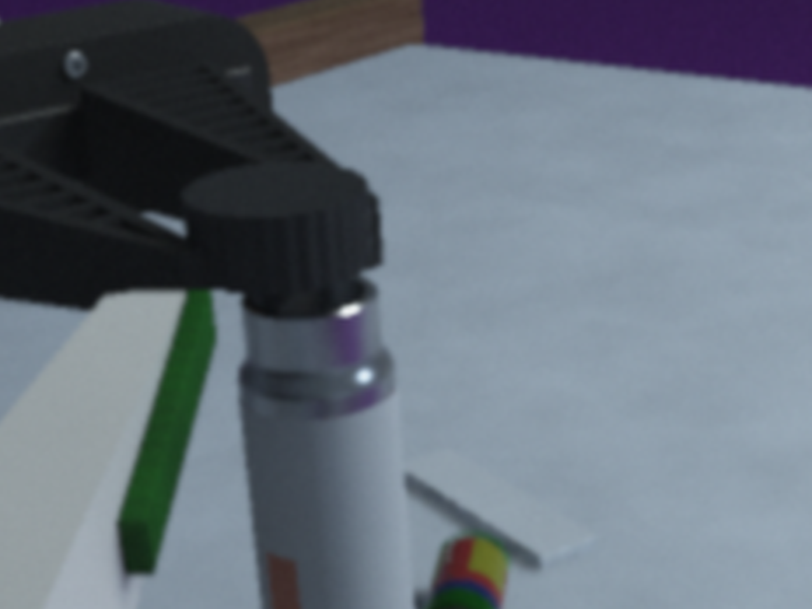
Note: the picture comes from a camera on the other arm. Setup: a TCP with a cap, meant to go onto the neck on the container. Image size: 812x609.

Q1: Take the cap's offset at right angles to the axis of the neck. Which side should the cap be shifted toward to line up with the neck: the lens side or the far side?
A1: the far side
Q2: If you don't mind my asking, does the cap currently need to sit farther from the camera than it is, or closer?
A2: farther
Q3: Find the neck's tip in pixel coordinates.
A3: (309, 293)
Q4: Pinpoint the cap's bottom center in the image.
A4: (281, 262)
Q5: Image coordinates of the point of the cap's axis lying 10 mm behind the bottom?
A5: (276, 204)
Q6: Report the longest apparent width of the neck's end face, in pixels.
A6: 134 px
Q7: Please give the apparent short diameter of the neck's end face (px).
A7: 44 px
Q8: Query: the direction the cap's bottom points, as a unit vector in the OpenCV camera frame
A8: [0.03, 0.93, 0.37]
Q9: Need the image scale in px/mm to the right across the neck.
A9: 5.9
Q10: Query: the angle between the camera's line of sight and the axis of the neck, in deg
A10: 70 deg
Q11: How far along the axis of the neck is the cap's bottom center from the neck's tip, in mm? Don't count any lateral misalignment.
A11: 9.4 mm
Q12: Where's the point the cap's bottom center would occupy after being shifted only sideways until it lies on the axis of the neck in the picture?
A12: (304, 241)
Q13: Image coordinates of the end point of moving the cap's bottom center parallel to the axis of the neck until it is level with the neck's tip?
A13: (286, 316)
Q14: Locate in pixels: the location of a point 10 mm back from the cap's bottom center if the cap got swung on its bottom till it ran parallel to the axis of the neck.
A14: (276, 204)
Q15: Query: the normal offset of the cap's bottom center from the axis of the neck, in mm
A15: 11.1 mm
